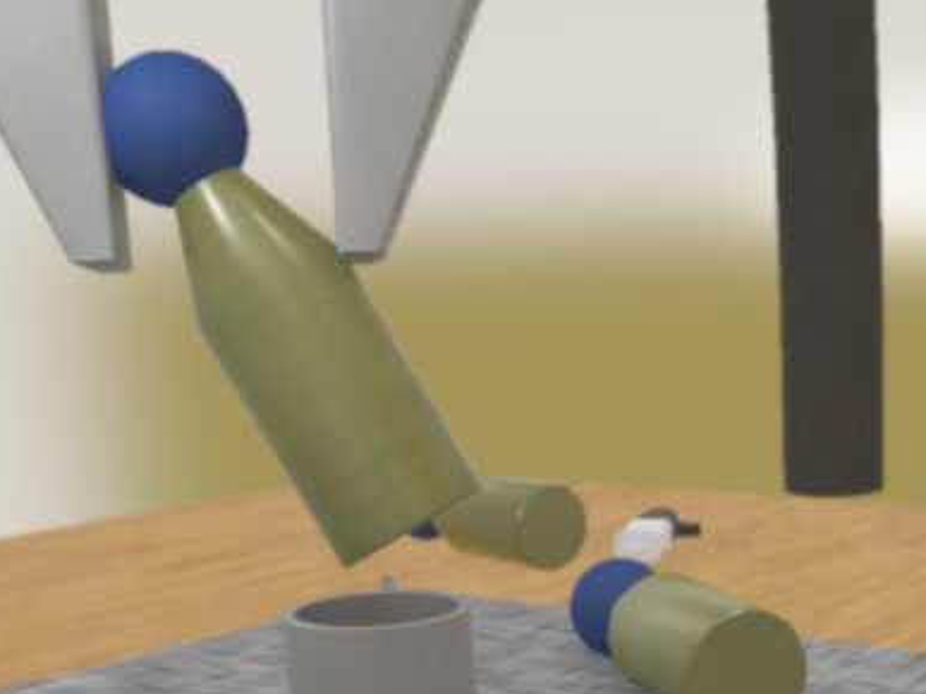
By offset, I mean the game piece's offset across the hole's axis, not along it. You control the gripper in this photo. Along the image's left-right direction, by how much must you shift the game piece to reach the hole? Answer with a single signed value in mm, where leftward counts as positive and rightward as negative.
+7.0 mm
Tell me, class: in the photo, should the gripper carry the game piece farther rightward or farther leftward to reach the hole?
It should carry it farther leftward.
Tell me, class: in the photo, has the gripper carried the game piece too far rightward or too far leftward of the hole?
It has carried it too far rightward.
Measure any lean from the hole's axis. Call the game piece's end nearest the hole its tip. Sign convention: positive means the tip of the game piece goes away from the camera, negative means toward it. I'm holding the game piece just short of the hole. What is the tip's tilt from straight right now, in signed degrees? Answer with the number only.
-10
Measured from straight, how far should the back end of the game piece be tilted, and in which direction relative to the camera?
10°, toward the camera
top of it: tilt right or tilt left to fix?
right
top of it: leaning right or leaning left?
left
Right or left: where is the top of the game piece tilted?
left
